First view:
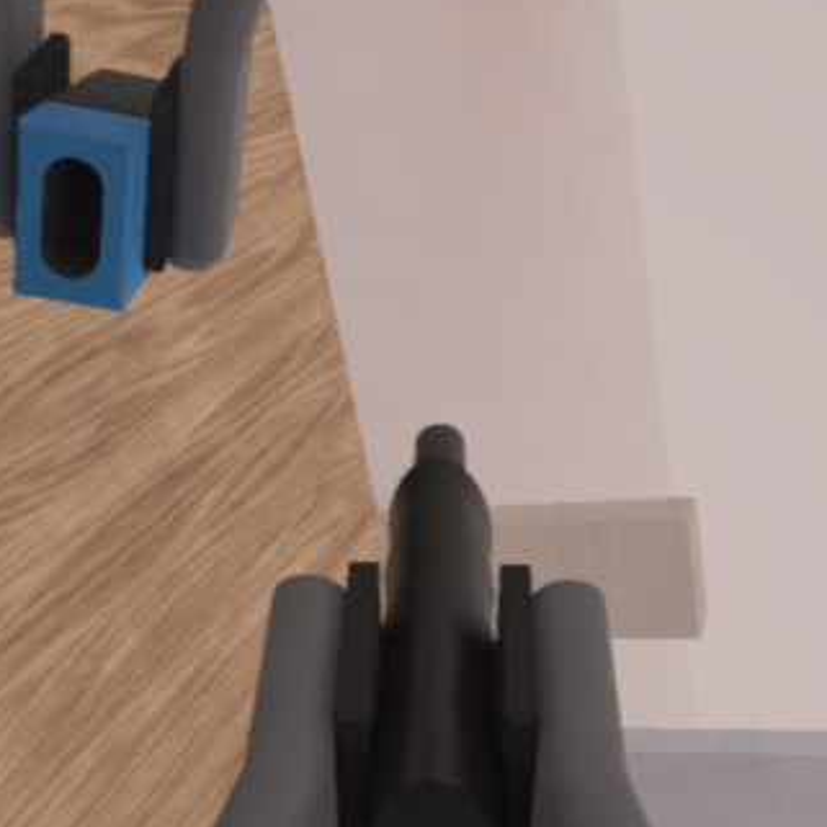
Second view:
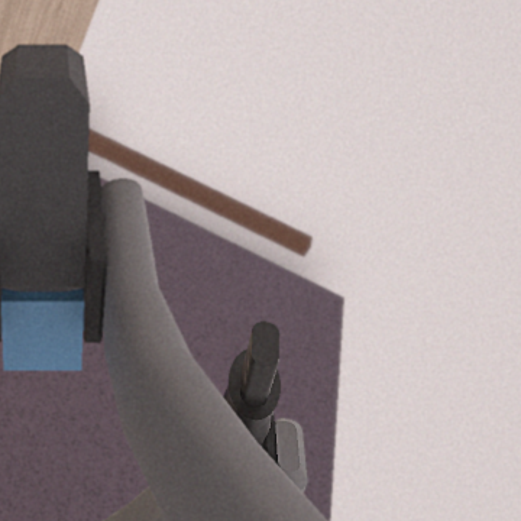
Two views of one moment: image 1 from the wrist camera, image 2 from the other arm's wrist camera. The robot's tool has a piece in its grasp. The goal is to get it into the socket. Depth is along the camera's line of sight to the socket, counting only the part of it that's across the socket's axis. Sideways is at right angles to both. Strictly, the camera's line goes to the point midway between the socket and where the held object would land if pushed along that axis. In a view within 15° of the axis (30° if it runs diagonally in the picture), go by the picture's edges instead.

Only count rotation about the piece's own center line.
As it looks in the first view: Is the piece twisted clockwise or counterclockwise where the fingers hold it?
Counterclockwise
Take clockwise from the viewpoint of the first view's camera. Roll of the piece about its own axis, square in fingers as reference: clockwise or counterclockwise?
Counterclockwise
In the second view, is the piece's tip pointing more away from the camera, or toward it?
Toward
